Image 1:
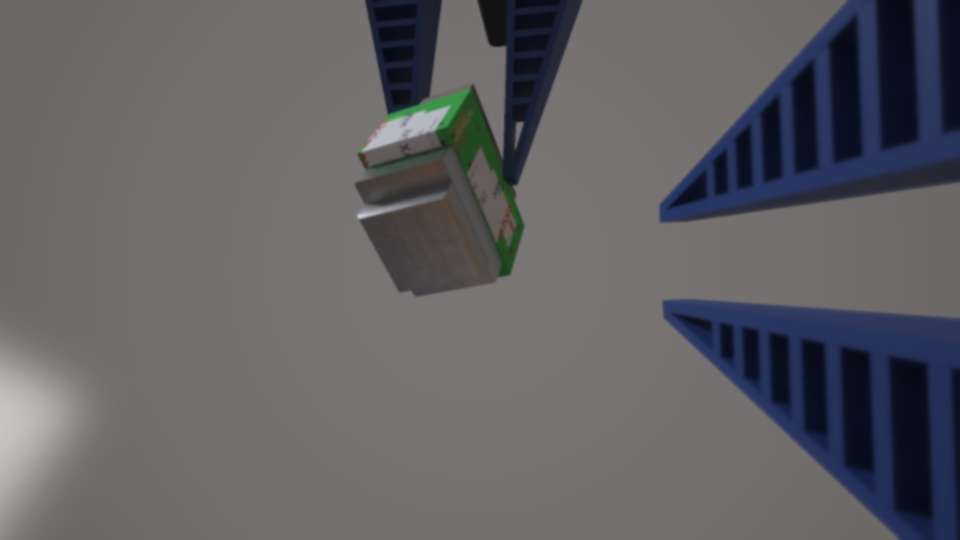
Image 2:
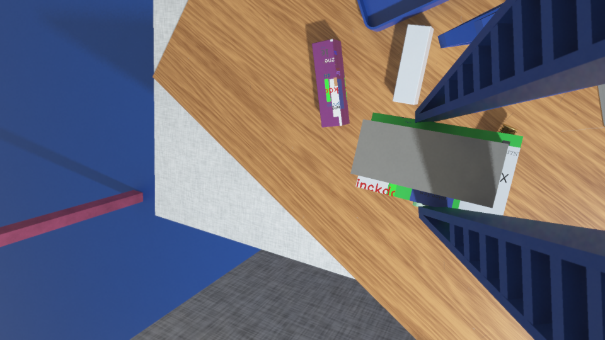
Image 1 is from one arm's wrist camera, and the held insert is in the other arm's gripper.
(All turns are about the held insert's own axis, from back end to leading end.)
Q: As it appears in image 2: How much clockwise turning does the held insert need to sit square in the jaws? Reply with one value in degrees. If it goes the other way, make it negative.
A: -15
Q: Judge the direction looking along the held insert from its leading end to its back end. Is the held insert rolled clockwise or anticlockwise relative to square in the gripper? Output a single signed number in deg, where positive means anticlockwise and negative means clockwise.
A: +15
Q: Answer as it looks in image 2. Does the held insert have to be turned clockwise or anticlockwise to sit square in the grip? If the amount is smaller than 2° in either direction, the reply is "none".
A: Anticlockwise
